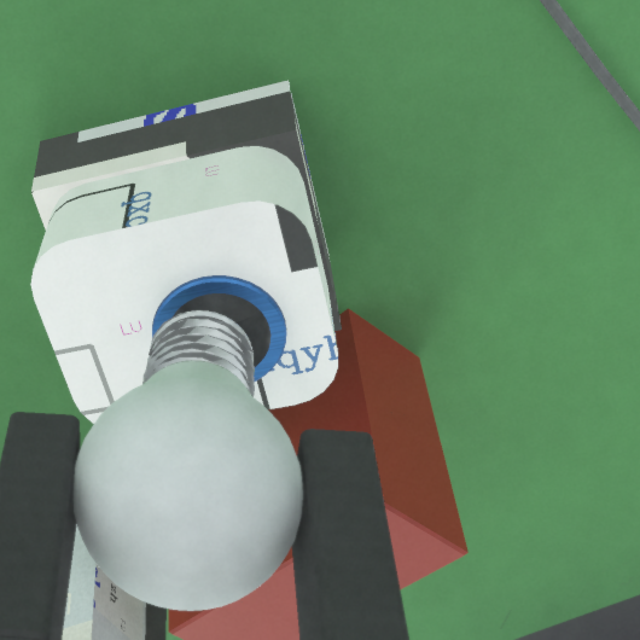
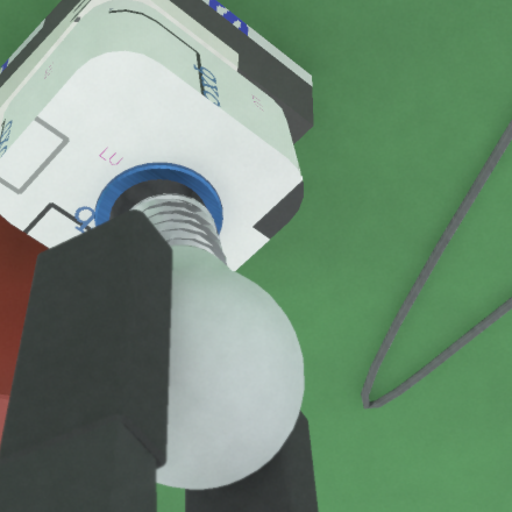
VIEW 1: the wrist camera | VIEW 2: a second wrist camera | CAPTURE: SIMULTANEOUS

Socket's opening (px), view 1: (218,337)
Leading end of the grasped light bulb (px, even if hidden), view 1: (201,354)
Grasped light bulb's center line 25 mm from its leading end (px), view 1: (192,443)
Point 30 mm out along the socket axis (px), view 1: (216,454)
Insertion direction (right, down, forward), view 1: [0.09, -0.51, 0.85]
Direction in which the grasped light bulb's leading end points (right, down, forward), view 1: [0.12, -0.42, 0.90]
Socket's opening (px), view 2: (158,221)
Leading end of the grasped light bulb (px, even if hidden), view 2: (166,235)
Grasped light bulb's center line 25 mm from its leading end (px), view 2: (183,326)
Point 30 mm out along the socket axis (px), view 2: (163,335)
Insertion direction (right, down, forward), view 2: [0.01, -0.53, 0.85]
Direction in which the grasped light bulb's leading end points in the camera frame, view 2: [-0.05, -0.45, 0.89]
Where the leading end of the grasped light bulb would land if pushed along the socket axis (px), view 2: (165,202)
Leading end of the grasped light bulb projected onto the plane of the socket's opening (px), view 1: (203,321)
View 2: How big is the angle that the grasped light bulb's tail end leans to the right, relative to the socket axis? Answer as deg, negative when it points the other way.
4
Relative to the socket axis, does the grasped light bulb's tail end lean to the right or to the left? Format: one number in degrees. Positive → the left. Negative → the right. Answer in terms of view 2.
-4
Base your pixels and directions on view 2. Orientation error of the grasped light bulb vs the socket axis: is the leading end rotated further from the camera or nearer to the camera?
Further
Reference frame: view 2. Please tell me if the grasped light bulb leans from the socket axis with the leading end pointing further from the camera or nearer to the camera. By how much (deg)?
4° further
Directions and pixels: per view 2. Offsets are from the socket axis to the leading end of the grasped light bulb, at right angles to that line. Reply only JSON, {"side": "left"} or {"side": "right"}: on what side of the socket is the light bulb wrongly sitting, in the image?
{"side": "right"}
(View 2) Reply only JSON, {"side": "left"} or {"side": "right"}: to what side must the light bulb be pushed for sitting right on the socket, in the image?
{"side": "left"}
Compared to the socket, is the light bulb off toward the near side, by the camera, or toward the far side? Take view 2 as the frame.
Toward the near side, 4 mm.
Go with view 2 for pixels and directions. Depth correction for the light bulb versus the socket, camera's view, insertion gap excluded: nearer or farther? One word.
farther
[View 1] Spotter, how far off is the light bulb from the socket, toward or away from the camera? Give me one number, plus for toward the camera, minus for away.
+3 mm
